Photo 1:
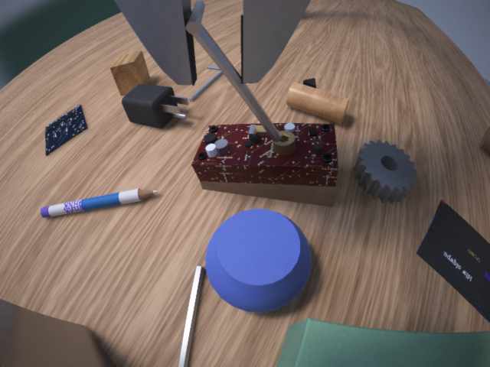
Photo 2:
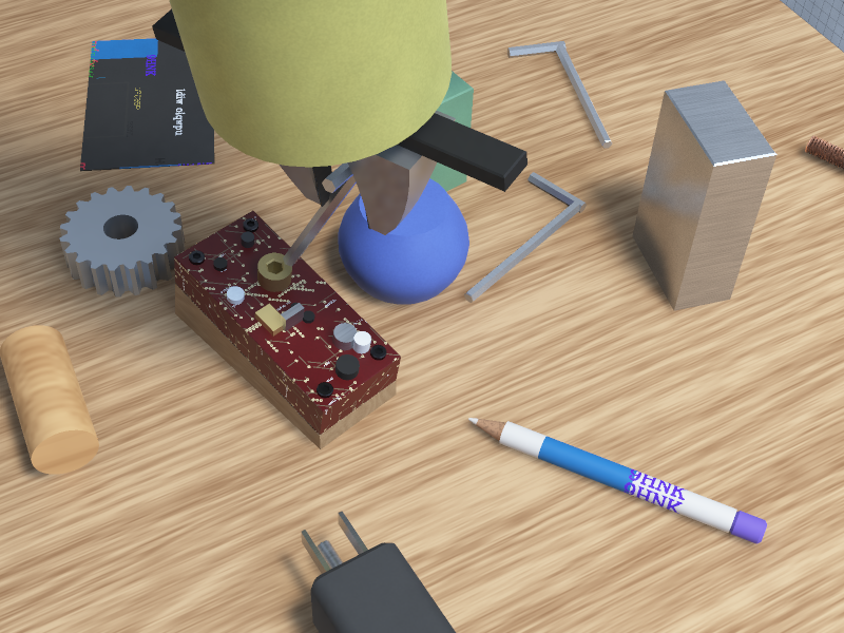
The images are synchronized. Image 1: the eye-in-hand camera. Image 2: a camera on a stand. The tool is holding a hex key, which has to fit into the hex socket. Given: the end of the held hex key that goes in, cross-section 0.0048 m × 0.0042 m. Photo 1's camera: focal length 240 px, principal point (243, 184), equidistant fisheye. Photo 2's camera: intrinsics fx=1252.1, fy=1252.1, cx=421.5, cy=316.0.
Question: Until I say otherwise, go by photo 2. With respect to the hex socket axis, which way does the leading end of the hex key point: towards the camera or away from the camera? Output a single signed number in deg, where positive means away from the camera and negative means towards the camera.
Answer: 4
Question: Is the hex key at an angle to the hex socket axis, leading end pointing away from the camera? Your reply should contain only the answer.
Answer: Yes
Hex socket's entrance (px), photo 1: (283, 137)
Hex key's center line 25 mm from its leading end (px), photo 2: (317, 222)
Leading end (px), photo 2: (288, 260)
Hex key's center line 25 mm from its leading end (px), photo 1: (254, 106)
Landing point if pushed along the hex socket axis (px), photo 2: (288, 265)
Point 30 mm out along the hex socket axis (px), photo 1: (277, 87)
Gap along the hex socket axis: 3 mm
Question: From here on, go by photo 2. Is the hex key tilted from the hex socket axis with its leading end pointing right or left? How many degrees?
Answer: Left, 19°
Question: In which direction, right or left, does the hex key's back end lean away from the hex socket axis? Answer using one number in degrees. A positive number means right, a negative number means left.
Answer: 19
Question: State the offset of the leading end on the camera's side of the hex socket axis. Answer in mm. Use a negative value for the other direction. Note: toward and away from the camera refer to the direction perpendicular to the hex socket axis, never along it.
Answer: -1
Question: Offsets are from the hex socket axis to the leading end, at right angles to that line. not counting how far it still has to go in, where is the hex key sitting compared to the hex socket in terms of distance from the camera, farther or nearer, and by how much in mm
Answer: farther, 1 mm
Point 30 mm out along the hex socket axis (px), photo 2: (278, 210)
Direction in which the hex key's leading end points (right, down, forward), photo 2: [-0.45, 0.46, 0.76]
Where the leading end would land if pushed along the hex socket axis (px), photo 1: (277, 142)
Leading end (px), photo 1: (277, 138)
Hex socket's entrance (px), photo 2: (275, 266)
